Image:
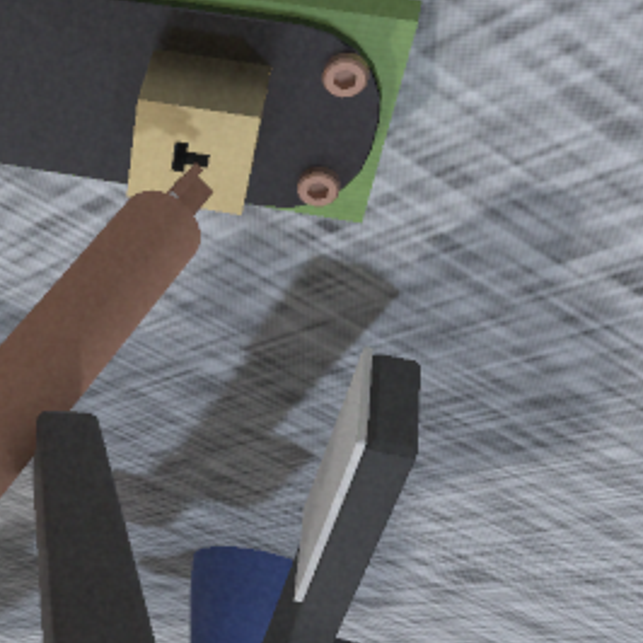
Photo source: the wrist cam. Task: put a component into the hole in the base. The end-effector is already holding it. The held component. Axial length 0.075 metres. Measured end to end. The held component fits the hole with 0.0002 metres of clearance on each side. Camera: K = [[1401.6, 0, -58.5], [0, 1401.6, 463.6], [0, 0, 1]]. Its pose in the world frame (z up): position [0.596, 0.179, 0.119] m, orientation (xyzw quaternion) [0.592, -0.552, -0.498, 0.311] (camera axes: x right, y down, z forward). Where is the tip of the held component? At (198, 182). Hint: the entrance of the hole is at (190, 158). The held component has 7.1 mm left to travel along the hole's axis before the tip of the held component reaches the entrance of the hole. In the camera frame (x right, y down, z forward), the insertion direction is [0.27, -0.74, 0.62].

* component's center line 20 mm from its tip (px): (122, 274)
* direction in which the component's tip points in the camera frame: [0.54, -0.63, 0.55]
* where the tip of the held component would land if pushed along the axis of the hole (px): (207, 147)
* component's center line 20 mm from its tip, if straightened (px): (171, 290)
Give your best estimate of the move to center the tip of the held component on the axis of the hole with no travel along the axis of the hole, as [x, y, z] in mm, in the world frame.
[-1.9, 1.8, 0.7]
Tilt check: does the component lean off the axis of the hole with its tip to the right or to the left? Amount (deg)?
17° right
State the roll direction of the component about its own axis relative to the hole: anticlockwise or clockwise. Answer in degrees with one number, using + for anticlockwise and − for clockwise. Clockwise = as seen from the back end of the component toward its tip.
-31
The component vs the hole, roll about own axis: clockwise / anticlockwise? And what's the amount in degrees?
31° clockwise
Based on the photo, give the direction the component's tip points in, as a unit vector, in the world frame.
[-0.36, -0.29, -0.89]
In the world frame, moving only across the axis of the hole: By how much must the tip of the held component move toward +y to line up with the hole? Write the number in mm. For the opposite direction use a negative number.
2
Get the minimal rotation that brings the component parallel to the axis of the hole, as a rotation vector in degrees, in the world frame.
[16, -1, -6]
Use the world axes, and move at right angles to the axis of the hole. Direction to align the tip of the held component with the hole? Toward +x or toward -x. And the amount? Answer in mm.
2 mm -x
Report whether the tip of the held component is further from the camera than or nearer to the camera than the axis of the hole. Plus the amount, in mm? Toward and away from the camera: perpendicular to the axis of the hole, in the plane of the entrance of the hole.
2 mm nearer
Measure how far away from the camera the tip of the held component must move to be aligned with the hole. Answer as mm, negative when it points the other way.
2
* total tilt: 17°
